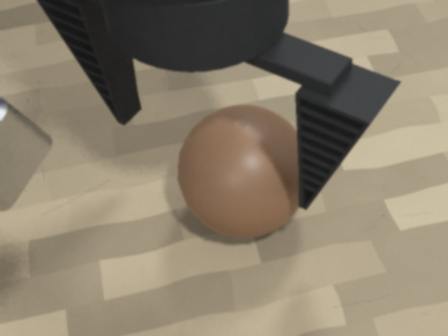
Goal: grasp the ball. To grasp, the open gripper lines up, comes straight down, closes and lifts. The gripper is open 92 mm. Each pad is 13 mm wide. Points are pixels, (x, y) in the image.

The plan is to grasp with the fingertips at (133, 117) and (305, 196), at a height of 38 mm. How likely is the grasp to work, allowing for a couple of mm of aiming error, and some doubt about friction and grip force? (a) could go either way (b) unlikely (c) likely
a
